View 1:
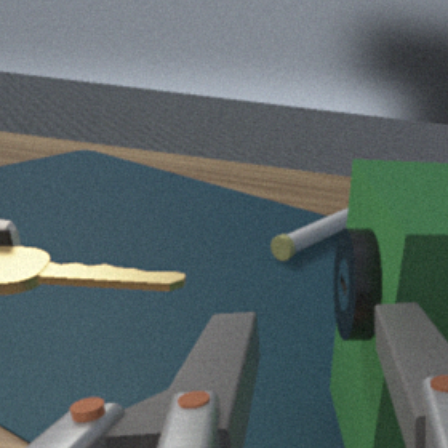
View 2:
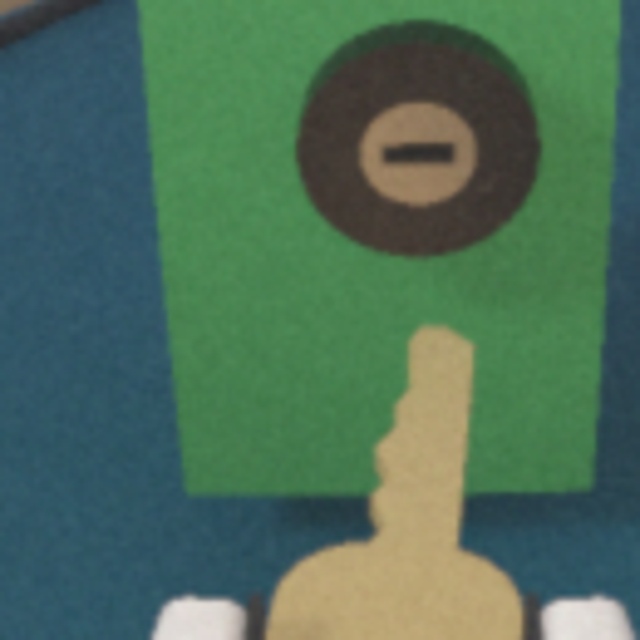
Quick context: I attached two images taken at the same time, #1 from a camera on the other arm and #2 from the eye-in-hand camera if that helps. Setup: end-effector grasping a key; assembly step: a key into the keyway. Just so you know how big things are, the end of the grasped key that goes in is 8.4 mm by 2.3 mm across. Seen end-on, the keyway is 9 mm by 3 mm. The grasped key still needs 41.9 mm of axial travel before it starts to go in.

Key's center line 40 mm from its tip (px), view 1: (19, 270)
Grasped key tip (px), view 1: (184, 280)
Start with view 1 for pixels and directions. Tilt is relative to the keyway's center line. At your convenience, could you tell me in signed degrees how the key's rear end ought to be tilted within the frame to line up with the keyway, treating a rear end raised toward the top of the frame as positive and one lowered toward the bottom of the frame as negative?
-3°
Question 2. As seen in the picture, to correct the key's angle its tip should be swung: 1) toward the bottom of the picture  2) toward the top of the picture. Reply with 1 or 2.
2
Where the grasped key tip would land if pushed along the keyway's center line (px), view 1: (344, 281)
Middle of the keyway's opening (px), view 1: (343, 284)
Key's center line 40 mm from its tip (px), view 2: (398, 608)
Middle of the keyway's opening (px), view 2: (418, 154)
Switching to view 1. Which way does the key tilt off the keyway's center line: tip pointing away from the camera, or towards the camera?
Towards
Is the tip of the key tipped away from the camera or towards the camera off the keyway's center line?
Towards
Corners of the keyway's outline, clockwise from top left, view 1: (341, 272), (347, 287), (346, 297), (340, 282)
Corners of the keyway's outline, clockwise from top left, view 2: (382, 144), (454, 143), (454, 164), (382, 165)
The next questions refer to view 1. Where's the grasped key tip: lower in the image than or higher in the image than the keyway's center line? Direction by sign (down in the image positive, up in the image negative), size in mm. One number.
-0.9
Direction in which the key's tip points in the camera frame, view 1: [0.99, 0.06, 0.12]
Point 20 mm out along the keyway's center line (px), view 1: (269, 284)
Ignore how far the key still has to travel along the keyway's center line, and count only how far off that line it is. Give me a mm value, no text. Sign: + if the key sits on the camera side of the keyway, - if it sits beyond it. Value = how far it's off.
1.6
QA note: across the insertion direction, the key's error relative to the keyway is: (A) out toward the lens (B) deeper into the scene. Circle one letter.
A
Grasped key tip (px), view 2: (433, 337)
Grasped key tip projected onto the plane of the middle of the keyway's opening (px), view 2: (426, 143)
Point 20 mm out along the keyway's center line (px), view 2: (421, 237)
